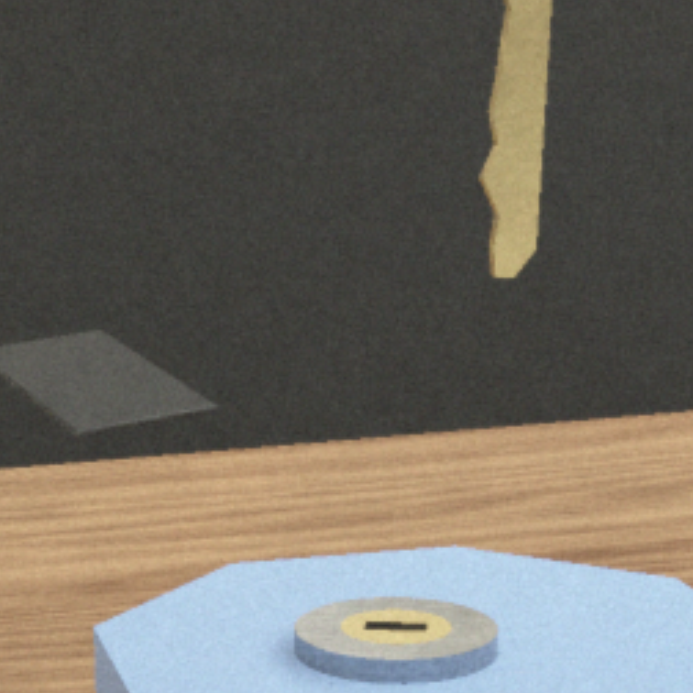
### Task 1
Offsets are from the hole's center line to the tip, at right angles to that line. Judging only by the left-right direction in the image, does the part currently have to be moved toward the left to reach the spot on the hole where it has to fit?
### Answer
Yes

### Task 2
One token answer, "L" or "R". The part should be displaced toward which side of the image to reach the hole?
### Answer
L

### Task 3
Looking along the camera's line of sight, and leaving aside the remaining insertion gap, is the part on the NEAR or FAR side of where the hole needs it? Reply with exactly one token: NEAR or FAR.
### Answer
NEAR

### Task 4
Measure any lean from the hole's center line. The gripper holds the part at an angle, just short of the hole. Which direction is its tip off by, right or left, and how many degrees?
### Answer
Left, 2 degrees

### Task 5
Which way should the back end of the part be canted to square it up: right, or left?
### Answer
It should be canted left.
